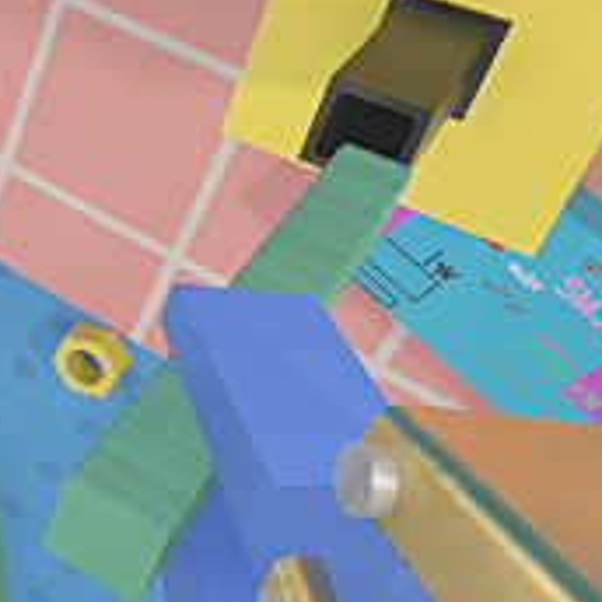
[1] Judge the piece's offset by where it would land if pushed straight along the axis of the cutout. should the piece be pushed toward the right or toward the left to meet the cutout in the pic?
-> toward the left
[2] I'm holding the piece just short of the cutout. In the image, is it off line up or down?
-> down
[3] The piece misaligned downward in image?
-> Yes
